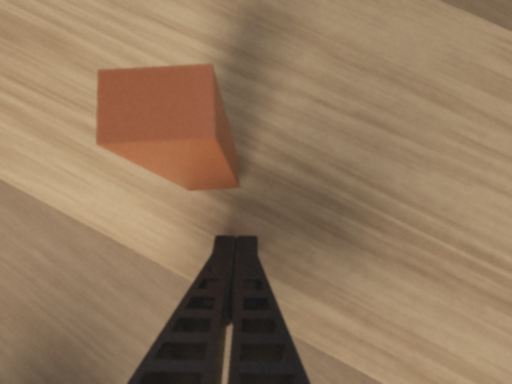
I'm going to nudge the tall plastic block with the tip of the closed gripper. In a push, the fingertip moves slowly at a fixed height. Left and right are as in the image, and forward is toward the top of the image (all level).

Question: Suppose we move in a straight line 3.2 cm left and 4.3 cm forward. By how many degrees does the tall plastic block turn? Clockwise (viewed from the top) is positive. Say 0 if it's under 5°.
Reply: 33

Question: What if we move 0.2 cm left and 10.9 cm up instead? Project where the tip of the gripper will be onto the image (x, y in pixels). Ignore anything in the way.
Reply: [117, 346]
